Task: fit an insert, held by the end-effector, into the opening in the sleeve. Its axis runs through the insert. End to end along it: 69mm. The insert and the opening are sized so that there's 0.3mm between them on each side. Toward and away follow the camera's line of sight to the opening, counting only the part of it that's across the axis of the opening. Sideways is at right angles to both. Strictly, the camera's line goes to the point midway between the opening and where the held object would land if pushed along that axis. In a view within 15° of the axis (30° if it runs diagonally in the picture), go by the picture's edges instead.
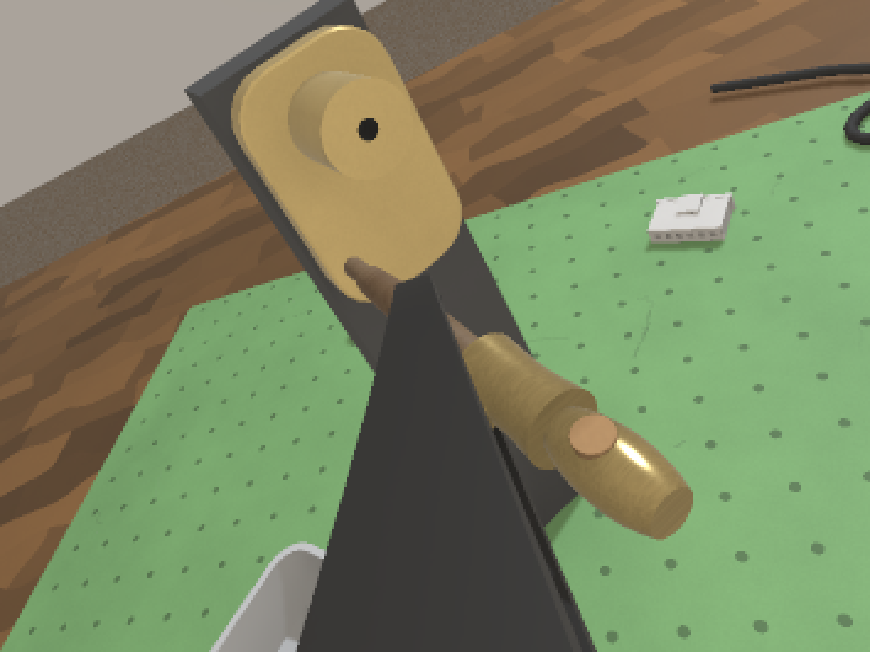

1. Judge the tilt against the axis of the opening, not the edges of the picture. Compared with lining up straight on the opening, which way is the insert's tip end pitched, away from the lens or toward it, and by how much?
Toward the lens, 3°
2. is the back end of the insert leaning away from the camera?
yes
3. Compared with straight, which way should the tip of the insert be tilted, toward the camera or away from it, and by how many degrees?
Away from the camera, 3°
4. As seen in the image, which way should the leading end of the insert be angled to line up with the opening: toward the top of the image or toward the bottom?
bottom
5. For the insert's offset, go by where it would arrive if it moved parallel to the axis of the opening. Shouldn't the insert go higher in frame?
Yes
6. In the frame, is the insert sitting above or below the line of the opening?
Below
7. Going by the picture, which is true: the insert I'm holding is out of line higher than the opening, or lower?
lower
